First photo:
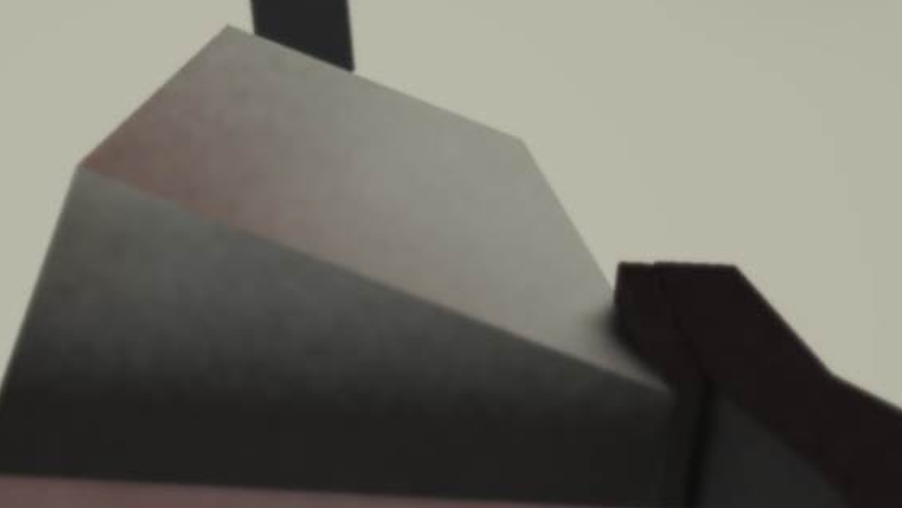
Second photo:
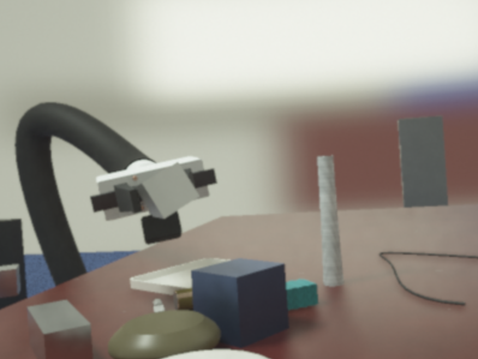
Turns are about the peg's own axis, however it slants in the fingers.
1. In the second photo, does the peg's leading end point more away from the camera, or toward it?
toward
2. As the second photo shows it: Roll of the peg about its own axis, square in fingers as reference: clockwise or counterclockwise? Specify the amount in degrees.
counterclockwise, 18.5°
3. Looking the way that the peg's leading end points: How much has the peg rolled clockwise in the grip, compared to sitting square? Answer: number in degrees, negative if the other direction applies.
18.5
